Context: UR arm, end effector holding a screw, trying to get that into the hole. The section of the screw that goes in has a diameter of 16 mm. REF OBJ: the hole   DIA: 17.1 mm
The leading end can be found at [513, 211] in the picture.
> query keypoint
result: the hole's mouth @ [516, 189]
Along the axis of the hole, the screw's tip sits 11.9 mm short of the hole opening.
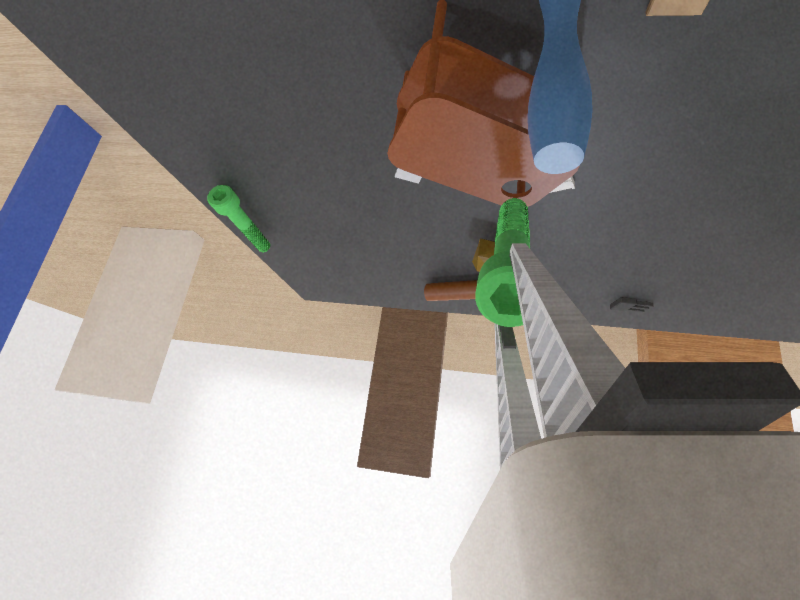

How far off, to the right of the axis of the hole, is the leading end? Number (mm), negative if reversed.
-0.8
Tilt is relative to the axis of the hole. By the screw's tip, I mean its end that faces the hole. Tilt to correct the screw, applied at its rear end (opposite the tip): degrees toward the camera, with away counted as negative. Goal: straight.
-41°
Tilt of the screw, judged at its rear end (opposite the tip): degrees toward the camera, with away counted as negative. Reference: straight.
41°
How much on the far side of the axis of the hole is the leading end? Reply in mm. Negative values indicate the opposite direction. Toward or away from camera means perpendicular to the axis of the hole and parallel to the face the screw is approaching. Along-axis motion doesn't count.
4.1
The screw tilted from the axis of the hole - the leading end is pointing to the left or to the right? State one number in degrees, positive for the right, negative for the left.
0
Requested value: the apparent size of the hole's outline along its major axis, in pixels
31 px
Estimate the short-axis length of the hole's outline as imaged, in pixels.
18 px
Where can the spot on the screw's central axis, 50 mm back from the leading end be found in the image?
[512, 243]
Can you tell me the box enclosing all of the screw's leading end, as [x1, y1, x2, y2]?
[500, 198, 526, 223]
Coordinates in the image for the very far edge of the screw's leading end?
[513, 223]
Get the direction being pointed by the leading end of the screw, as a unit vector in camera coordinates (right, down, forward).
[0.24, -0.48, 0.84]
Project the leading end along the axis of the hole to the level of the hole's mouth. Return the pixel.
[514, 193]
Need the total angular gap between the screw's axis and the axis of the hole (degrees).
41°
